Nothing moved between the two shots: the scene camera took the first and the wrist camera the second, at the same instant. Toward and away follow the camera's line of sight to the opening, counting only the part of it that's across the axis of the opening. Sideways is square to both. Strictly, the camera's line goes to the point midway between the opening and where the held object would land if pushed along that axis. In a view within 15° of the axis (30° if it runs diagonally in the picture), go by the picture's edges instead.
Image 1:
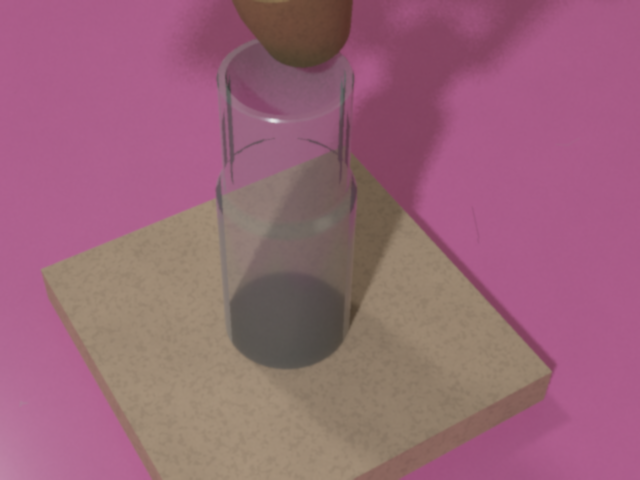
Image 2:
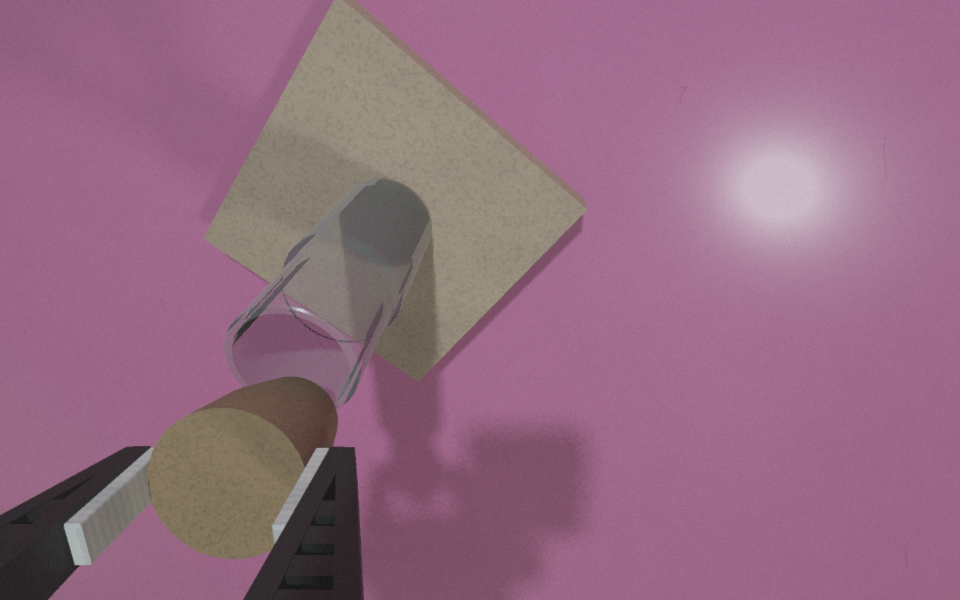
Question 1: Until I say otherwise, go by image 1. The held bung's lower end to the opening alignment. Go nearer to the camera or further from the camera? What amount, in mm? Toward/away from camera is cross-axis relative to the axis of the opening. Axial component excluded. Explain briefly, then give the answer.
Image 1: leading end at (306,29), opening at (285,75)
Image 2: leading end at (293,419), opening at (291,364)
Let g be the gap along the axis, d the offset away from image 1's camera, and s the offset to the right in image 1
s ≈ 4.4 mm
In image 1 it looks 10.0 mm out along the axis: 0.78 g + 0.63 d - 0.01 s = 10.0
In image 2 it looks 7.0 mm across the axis (right is positive): 0.83 d - 0.55 s = 7.0
Solving: g = 3.7 mm, d = 11.3 mm
So: 11.3 mm nearer
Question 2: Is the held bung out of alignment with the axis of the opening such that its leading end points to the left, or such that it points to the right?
right
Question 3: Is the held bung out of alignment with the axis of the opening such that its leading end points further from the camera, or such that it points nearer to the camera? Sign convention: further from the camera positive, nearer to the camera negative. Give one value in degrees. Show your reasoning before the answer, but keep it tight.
If it were straight, the held bung would be seen about 54° from end-on
It's seen about 36° from end-on
Its tail end leans 54 - 36 = 18° nearer to the camera, so its leading end points further from the camera
So: 18
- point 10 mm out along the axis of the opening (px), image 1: (285,37)
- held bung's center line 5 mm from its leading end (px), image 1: (302,15)
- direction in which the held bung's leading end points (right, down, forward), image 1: [0.17, 0.39, 0.90]
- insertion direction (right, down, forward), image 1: [-0.02, 0.68, 0.74]
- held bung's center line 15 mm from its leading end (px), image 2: (264,449)
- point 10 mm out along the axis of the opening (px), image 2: (270,395)
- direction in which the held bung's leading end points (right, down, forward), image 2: [0.01, -0.14, 0.99]
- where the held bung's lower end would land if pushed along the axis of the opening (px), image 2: (300,407)
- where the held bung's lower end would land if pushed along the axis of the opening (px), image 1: (306,43)
